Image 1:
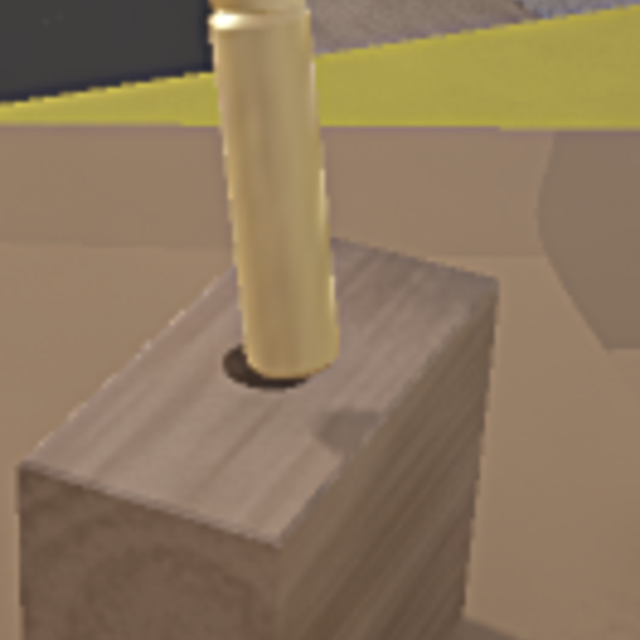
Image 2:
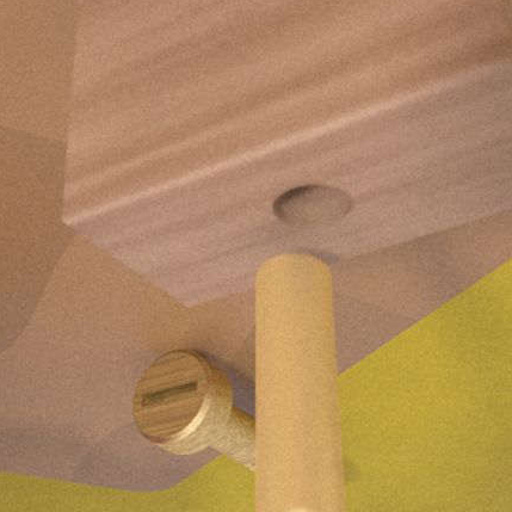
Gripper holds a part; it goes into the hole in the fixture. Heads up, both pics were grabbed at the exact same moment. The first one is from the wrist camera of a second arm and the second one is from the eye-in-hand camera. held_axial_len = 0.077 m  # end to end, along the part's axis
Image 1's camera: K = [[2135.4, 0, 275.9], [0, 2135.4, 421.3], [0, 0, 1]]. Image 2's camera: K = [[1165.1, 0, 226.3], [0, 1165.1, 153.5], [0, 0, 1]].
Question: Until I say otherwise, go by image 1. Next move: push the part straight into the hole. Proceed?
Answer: No. Tilt the part's tail end 8° right and 9° toward the camera, pivoting on its leading end. Move the part 2 mm left and 7 mm away from the camera. Then push it straight in.

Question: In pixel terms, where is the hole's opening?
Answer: (269, 365)

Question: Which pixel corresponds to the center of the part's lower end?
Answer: (294, 364)

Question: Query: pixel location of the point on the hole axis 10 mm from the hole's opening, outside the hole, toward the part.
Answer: (273, 277)

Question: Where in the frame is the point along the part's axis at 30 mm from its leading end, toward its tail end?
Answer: (263, 58)

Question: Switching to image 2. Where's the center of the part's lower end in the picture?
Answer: (293, 272)

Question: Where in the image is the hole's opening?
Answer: (312, 206)

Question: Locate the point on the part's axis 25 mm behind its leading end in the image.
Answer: (299, 454)

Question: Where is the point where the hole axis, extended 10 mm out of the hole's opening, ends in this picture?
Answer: (317, 282)

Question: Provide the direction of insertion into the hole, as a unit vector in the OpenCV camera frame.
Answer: [-0.01, -0.83, 0.56]

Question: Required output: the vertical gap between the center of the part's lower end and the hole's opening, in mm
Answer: 5 mm

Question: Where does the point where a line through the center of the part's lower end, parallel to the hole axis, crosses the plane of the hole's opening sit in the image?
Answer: (291, 239)

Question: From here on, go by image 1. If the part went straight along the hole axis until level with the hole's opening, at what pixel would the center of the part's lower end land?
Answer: (292, 405)

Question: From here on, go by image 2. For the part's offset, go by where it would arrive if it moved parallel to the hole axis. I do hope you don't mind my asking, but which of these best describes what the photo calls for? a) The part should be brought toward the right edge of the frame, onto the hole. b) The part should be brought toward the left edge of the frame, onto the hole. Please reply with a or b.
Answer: a
